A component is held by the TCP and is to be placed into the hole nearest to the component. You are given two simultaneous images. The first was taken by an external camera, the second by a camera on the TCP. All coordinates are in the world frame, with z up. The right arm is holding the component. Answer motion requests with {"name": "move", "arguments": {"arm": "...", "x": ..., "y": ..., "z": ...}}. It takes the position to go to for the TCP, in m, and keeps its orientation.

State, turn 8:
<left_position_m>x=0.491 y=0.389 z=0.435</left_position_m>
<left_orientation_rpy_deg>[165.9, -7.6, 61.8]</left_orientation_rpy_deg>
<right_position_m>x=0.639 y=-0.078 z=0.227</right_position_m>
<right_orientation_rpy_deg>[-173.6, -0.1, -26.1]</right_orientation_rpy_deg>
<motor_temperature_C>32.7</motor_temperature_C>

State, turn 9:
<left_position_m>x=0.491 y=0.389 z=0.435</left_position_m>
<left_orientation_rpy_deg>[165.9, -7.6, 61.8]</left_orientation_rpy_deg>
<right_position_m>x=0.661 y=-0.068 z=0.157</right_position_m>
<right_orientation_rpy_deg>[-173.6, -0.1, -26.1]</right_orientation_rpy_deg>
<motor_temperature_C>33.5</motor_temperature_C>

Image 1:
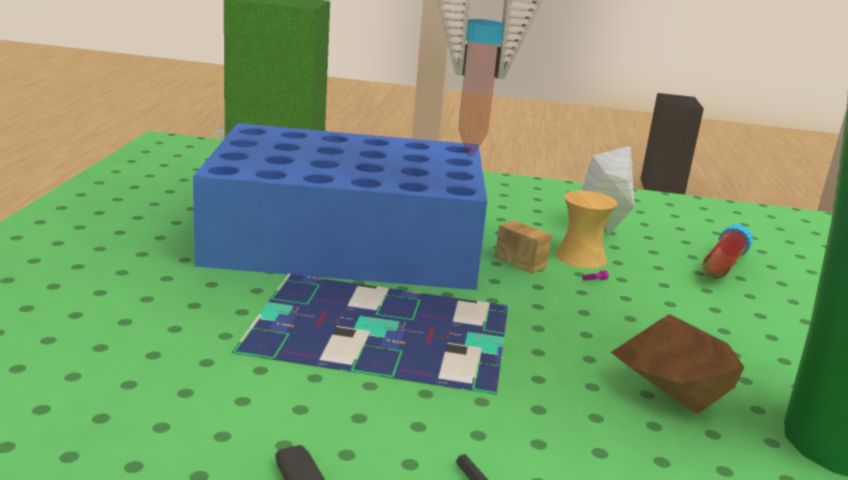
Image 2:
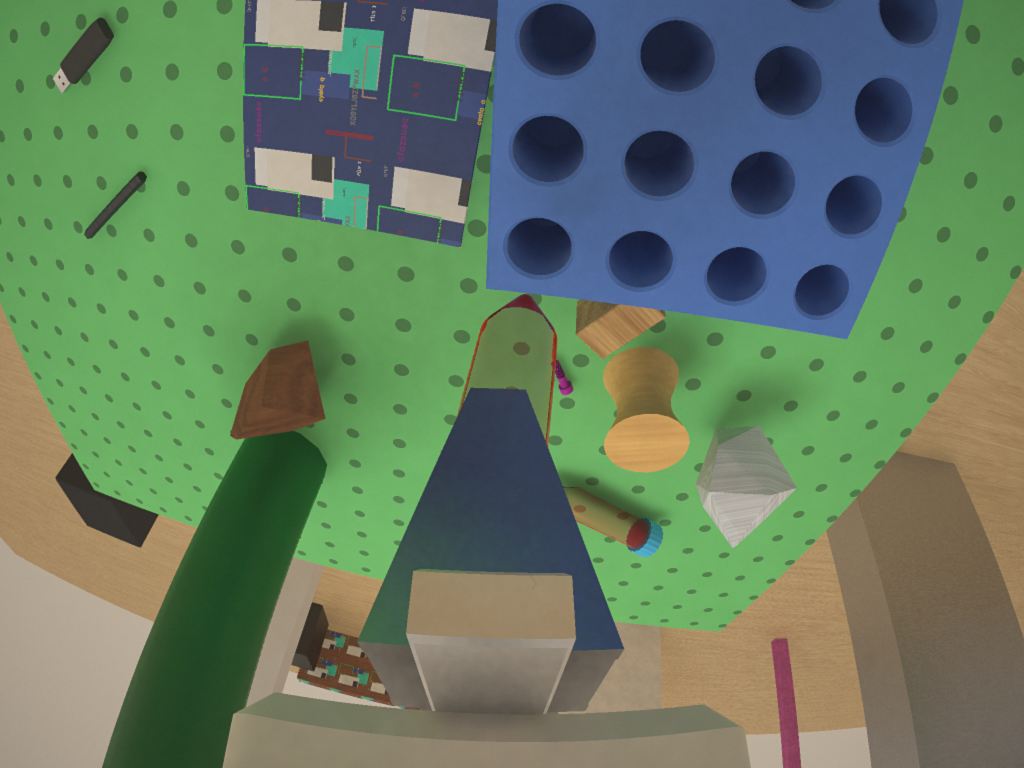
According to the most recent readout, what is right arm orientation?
[-173.6, -0.1, -26.1]
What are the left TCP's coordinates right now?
x=0.491 y=0.389 z=0.435
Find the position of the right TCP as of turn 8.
x=0.639 y=-0.078 z=0.227
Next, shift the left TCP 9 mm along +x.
{"name": "move", "arguments": {"arm": "left", "x": 0.500, "y": 0.389, "z": 0.435}}
